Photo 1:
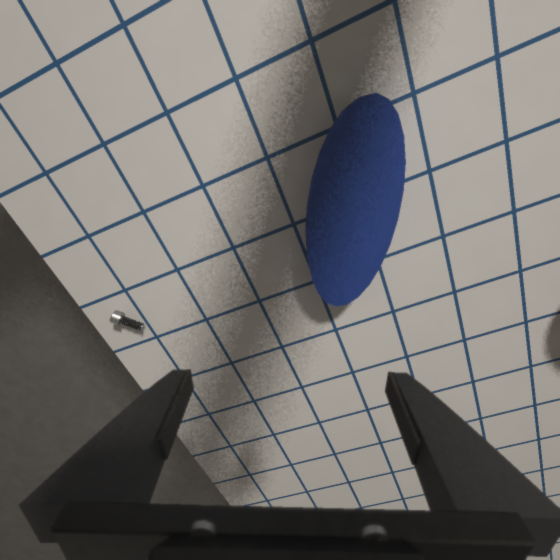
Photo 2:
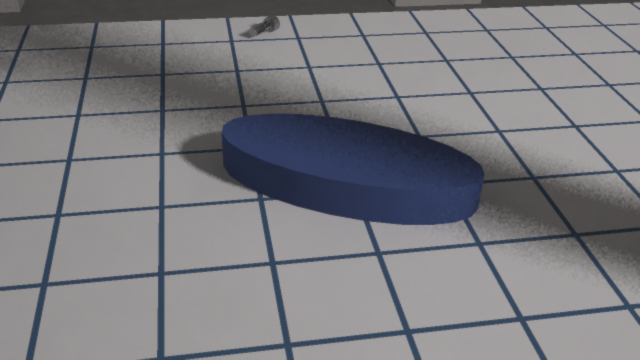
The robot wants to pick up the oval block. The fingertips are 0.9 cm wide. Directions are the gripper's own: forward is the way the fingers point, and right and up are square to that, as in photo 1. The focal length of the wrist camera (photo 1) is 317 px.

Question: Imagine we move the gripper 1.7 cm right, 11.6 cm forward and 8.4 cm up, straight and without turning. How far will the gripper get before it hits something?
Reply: All the way
